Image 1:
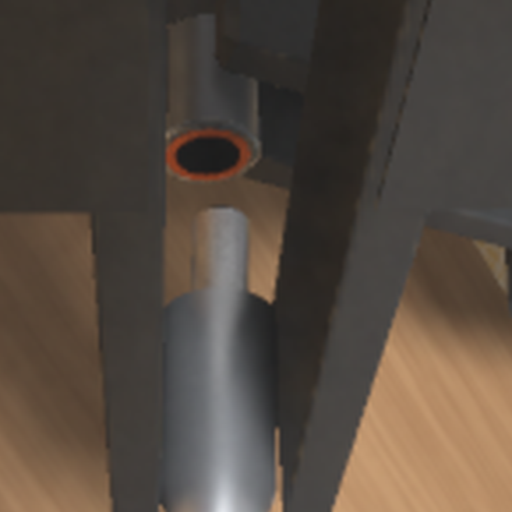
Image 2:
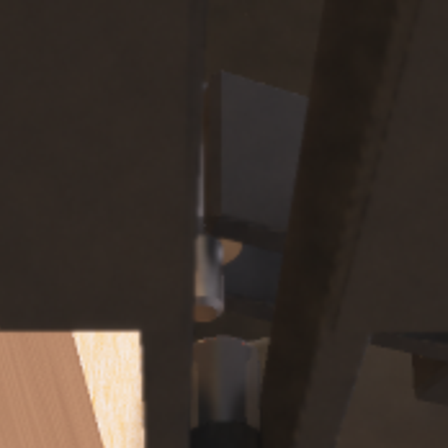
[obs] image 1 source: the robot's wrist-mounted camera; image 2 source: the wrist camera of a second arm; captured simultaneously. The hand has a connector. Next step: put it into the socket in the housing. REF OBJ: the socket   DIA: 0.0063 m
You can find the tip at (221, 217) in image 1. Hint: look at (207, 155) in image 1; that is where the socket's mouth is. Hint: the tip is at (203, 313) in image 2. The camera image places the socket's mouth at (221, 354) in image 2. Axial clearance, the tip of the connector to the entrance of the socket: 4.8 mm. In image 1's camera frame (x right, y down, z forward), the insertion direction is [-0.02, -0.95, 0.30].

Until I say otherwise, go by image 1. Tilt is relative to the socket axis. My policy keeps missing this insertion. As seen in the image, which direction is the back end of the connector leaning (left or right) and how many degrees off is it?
Left, 2.4 degrees
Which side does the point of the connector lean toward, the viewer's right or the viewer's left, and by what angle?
The viewer's right, 2.4°
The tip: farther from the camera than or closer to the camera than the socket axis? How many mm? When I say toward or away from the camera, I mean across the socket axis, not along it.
Farther, 3.1 mm
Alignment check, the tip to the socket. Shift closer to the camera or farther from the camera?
Closer
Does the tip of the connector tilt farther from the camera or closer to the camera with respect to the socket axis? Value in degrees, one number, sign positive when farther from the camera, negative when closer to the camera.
+0.9
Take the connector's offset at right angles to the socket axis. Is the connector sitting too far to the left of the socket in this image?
No
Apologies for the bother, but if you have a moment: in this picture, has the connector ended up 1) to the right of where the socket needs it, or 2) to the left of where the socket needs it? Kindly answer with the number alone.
1
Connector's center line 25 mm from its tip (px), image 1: (217, 455)
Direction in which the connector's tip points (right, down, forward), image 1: [0.02, -0.95, 0.31]
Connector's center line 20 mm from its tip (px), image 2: (201, 189)
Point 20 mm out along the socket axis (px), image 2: (219, 224)
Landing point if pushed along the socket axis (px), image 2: (203, 345)
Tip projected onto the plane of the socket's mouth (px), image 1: (219, 174)
